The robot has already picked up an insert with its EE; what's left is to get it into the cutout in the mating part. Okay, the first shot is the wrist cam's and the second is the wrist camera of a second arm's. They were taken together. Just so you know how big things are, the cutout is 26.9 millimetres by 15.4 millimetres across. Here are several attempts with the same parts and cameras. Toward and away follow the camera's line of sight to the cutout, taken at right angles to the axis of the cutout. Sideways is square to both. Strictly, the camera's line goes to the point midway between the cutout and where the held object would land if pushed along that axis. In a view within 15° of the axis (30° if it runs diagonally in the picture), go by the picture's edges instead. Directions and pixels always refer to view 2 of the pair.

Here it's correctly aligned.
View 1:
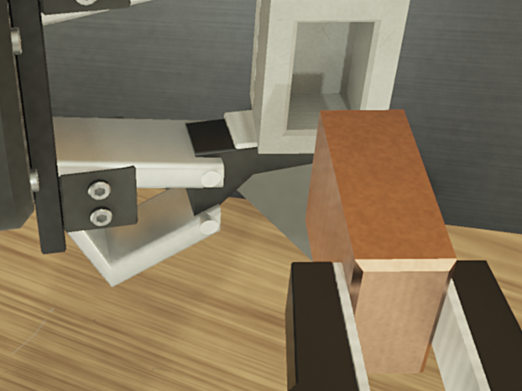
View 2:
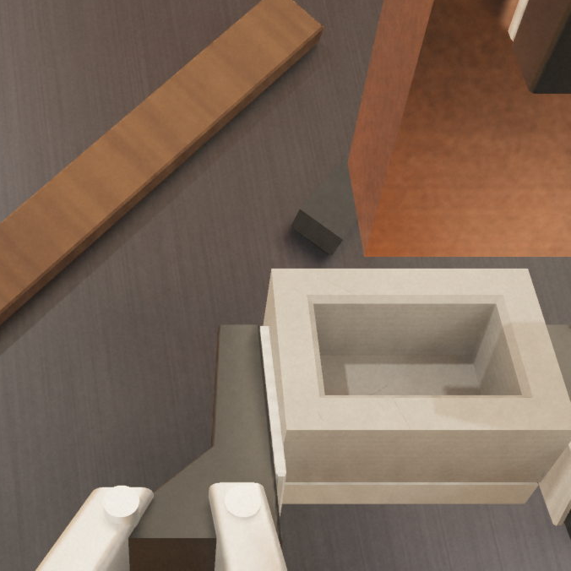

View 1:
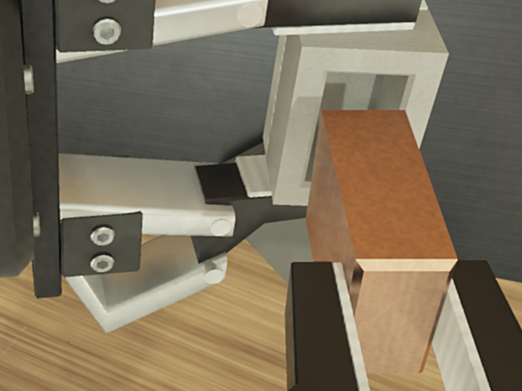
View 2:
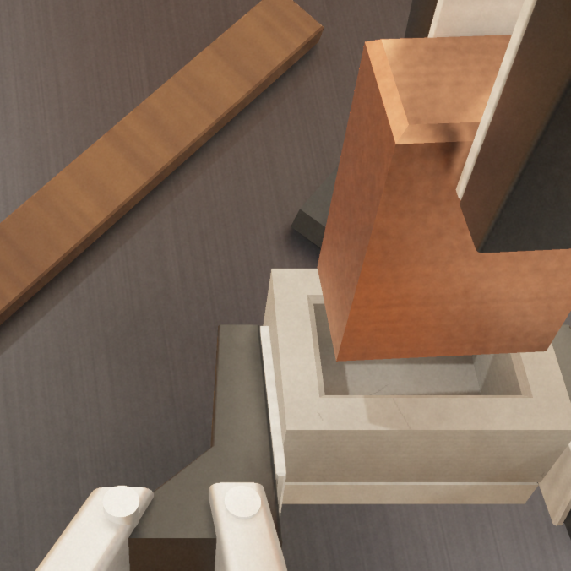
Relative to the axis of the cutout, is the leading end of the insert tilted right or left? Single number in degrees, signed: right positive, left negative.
0
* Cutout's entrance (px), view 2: (415, 343)

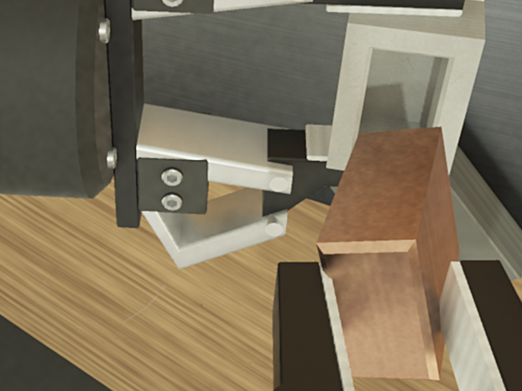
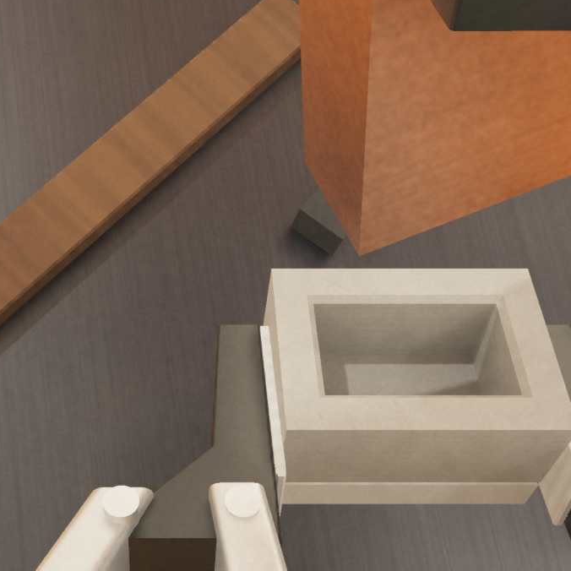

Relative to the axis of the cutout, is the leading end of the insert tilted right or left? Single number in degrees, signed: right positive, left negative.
5
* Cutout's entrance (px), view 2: (415, 343)

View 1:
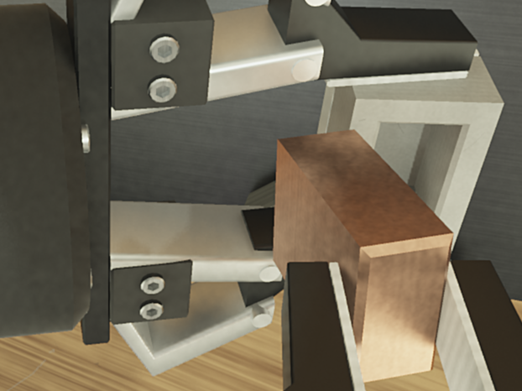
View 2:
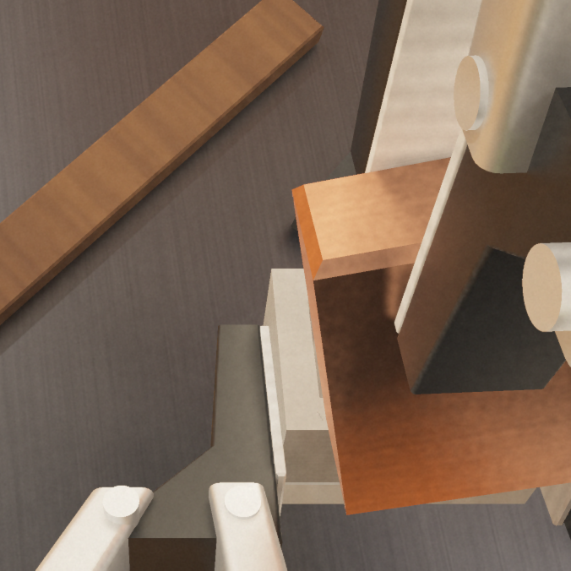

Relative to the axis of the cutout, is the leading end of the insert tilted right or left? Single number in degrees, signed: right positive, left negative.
16
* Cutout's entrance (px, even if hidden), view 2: (415, 343)
